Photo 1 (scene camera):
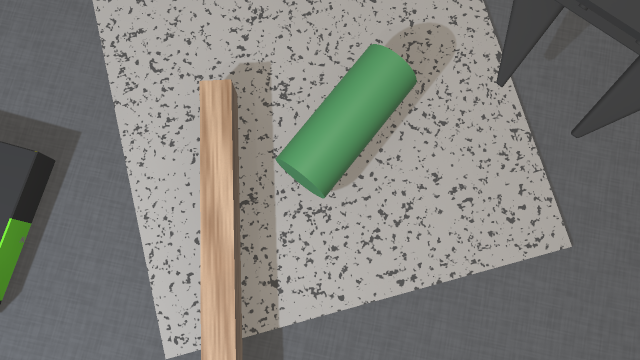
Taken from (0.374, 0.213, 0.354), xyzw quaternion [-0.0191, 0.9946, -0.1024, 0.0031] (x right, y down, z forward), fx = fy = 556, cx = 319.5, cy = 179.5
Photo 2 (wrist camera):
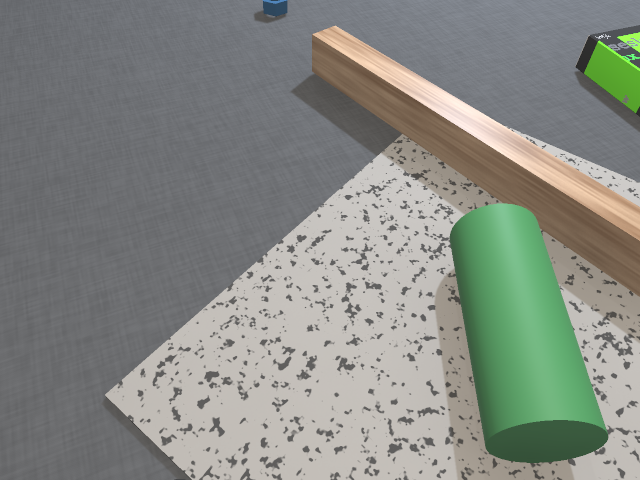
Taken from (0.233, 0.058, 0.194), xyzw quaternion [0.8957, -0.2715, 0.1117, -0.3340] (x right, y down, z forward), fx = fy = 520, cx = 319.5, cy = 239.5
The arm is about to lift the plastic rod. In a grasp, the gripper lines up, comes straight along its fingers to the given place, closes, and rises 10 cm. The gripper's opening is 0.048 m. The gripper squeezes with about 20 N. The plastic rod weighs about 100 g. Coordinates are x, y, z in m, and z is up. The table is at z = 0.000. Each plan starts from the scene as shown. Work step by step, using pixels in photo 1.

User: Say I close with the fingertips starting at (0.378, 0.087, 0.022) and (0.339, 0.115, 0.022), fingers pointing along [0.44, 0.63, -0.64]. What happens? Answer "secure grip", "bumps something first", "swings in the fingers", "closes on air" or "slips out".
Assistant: Open fingertips: (322, 92) and (384, 136)
Their height above the table: 0.022 m
Way in: clear.
The fingers overlap it by 0.031 m from their tips.
Width at the pads: 0.038 m
Once gripped, the pads press on it about 5° from head-on.
Weight: about 100 g
Center of mass: (347, 121)
The pads can hold that.
Answer: secure grip

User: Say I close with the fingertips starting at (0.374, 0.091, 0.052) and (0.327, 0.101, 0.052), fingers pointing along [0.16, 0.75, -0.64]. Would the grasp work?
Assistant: Open fingertips: (329, 80) and (410, 100)
Their height above the table: 0.052 m
Way in: clear.
Between the pads: nothing. They close 0.013 m to the side of it.
Answer: No

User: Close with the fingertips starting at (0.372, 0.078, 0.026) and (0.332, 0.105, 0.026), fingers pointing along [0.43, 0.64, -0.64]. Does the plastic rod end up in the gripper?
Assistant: Open fingertips: (333, 76) and (396, 119)
Their height above the table: 0.026 m
Way in: clear.
The fingers overlap it by 0.025 m from their tips.
Width at the pads: 0.036 m
Once gripped, the pads press on it about 15° from head-on.
Weight: about 100 g
Center of mass: (347, 121)
The pads can hold that.
Answer: Yes

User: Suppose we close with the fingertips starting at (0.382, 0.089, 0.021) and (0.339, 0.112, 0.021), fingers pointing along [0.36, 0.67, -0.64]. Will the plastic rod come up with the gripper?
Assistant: Open fingertips: (316, 96) and (383, 132)
Their height above the table: 0.021 m
Way in: clear.
The fingers overlap it by 0.033 m from their tips.
Width at the pads: 0.038 m
Once gripped, the pads press on it about 10° from head-on.
Weight: about 100 g
Center of mass: (347, 121)
The pads can hold that.
Answer: Yes.
